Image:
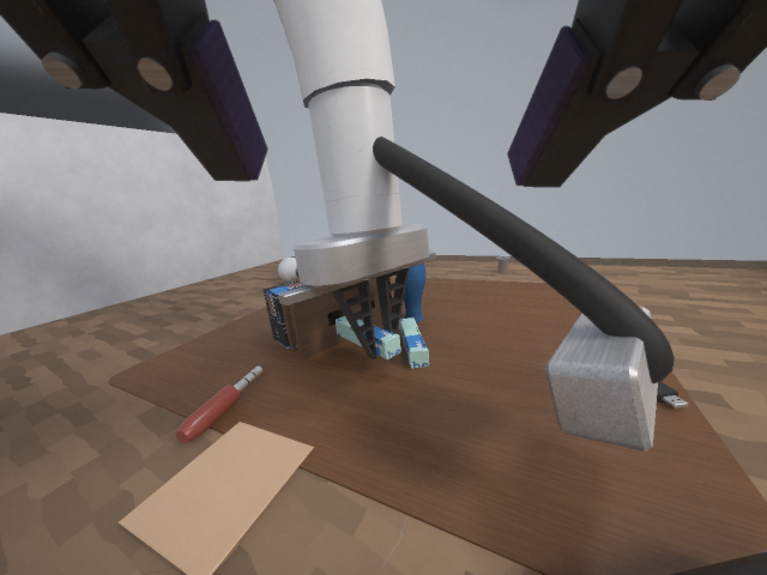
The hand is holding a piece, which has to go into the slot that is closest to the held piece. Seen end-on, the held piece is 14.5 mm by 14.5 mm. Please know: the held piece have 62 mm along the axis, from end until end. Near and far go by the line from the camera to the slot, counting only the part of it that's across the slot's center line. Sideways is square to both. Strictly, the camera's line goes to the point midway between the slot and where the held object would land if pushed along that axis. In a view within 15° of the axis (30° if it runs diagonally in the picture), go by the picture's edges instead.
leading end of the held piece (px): [343, 324]
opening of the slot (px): [336, 319]
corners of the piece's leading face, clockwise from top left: [334, 319], [349, 314], [351, 329], [337, 335]
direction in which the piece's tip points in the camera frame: [-0.66, -0.16, 0.73]
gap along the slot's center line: 16.5 mm
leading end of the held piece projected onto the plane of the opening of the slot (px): [332, 320]
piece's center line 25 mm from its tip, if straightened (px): [360, 332]
